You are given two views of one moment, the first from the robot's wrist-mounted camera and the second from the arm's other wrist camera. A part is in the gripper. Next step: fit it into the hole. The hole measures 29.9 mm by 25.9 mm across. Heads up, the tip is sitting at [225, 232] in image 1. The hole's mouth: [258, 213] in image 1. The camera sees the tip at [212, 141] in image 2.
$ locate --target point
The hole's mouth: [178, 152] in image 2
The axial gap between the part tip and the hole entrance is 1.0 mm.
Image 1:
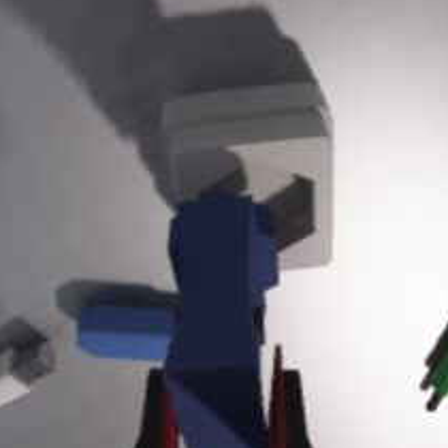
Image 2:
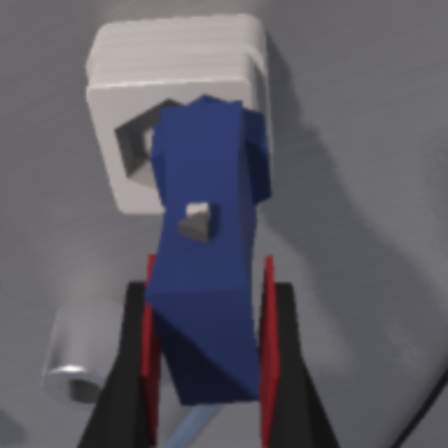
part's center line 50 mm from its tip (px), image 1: [223, 409]
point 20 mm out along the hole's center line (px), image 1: [267, 271]
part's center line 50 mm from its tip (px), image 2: [210, 334]
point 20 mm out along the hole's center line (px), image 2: [167, 218]
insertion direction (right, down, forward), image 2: [0.07, -0.83, 0.55]
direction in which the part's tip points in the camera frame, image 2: [0.00, -0.83, 0.56]
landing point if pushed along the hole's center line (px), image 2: [213, 138]
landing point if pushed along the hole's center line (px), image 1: [224, 230]
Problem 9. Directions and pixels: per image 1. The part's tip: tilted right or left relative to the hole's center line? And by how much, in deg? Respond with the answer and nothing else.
right, 4°
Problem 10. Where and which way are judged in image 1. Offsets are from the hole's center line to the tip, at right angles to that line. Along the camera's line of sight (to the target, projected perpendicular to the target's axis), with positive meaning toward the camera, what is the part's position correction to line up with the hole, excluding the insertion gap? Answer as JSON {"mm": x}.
{"mm": 4}
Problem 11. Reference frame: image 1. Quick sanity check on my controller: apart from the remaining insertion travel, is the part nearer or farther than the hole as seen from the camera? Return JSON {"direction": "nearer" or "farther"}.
{"direction": "farther"}
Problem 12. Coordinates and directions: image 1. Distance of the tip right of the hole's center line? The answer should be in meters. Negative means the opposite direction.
-0.008
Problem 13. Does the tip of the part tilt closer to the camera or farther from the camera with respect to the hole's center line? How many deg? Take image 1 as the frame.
0°
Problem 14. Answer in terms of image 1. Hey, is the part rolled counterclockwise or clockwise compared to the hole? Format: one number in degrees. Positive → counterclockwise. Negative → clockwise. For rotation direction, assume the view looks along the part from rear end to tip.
+1
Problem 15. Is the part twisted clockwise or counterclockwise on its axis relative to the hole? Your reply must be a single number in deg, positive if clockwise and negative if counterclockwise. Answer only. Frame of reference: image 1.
-1
